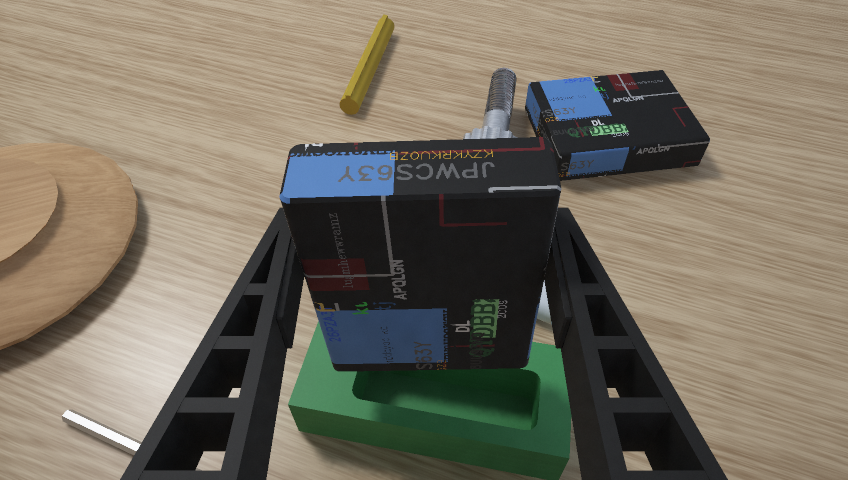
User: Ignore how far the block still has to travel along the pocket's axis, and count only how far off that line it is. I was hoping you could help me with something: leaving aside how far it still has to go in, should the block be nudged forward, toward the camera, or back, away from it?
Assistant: forward
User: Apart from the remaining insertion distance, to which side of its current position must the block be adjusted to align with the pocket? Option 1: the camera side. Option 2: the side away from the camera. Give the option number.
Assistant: 1
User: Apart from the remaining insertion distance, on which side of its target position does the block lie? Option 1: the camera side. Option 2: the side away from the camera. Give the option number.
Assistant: 2
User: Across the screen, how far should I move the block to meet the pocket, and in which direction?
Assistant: 5.0 mm to the right
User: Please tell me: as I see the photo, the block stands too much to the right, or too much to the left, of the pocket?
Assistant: Too much to the left
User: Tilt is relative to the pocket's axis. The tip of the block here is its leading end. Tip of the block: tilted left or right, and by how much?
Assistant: Right by 2°
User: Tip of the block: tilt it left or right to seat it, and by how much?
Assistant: Left by 2°
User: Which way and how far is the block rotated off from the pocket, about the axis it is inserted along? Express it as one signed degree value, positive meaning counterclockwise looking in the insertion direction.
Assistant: +11°
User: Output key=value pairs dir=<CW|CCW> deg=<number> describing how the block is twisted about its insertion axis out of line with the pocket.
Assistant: dir=CCW deg=11
